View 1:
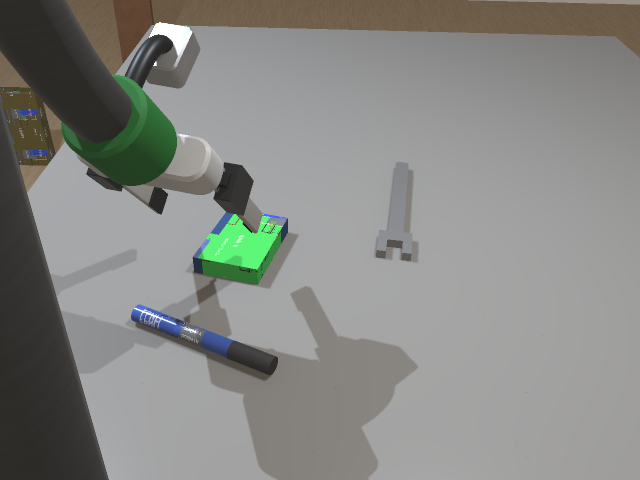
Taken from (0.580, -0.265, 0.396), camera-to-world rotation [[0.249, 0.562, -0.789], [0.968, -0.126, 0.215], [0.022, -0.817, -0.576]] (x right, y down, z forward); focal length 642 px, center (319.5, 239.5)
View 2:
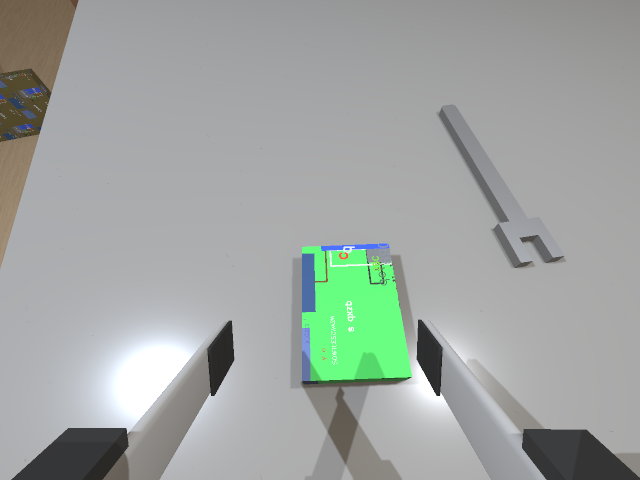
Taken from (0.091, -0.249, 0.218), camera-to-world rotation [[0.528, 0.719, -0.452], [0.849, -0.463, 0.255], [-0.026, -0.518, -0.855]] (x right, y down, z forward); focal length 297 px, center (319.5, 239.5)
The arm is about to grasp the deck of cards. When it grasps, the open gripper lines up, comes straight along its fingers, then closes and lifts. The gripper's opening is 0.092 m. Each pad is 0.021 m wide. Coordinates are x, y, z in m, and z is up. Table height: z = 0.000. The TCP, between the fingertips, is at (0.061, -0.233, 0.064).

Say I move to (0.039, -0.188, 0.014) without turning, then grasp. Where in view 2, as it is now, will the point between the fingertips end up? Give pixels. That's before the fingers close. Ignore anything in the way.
(362, 294)

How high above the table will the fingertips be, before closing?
0.014 m

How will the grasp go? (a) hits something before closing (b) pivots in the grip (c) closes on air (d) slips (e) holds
e
